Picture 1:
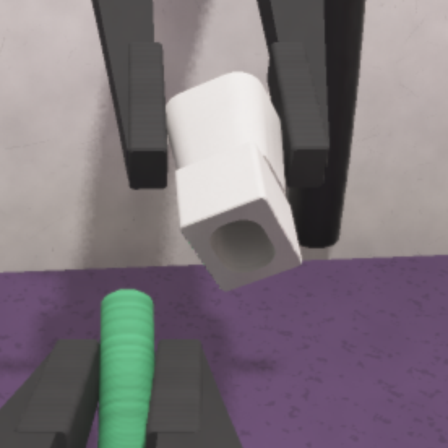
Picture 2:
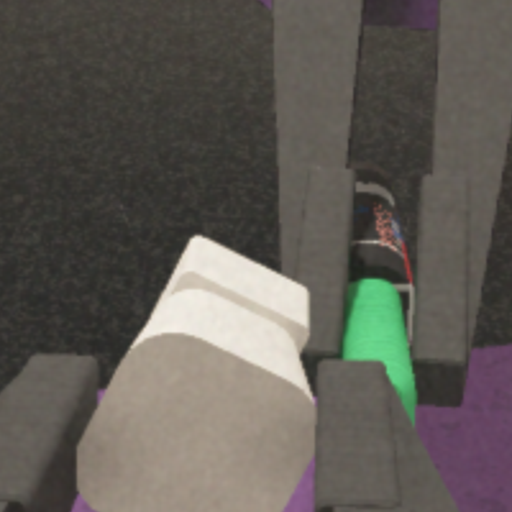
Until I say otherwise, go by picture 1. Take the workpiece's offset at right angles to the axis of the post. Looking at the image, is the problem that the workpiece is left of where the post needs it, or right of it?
It's right of it.
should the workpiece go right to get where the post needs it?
no
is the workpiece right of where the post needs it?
yes
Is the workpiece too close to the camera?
Yes.
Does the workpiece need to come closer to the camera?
No.
